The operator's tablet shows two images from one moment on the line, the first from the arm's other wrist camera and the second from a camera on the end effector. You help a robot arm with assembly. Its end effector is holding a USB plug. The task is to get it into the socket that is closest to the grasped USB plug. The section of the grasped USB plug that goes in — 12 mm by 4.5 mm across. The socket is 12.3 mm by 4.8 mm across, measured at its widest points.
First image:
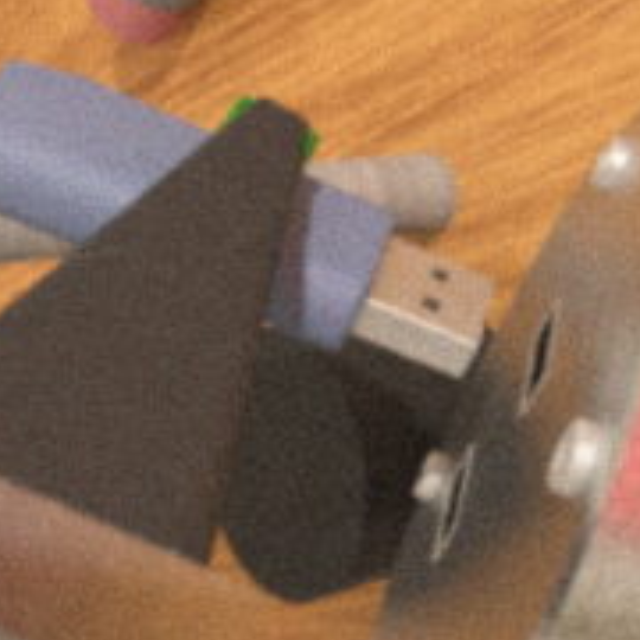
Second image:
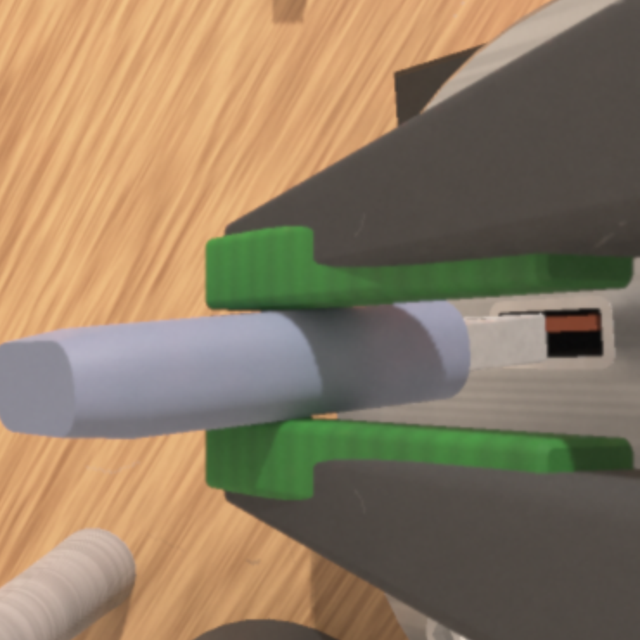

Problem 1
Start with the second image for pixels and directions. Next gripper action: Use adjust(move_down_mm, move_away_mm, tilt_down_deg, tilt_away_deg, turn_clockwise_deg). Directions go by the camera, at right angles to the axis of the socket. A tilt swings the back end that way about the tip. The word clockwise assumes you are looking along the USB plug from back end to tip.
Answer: adjust(0.0, 0.0, 0, 0, 0)
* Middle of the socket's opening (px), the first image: (540, 354)
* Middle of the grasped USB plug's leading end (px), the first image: (478, 328)
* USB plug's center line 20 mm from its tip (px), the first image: (291, 248)
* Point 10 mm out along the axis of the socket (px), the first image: (451, 316)
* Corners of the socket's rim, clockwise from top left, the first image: (556, 304), (544, 374), (524, 408), (537, 336)
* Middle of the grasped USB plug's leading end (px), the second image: (496, 339)
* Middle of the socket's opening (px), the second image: (548, 333)
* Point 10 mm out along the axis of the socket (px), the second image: (472, 341)
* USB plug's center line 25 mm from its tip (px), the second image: (286, 361)
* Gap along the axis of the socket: 6.9 mm
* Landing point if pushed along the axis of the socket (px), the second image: (548, 333)
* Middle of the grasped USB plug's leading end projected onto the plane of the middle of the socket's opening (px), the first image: (540, 354)
